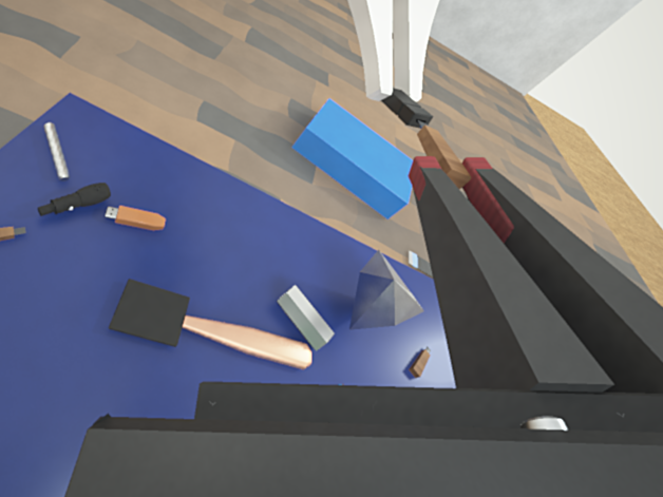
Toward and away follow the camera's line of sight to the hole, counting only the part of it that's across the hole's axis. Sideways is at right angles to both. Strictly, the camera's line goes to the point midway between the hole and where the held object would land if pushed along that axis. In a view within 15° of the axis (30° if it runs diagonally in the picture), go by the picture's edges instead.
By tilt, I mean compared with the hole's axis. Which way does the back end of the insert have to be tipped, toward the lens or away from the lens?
Away from the lens
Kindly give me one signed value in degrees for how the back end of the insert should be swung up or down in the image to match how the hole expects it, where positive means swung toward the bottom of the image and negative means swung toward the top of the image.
-10°
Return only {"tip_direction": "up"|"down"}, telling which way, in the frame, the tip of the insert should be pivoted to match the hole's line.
{"tip_direction": "down"}
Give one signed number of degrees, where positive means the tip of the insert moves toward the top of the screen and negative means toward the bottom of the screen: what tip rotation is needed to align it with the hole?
-10
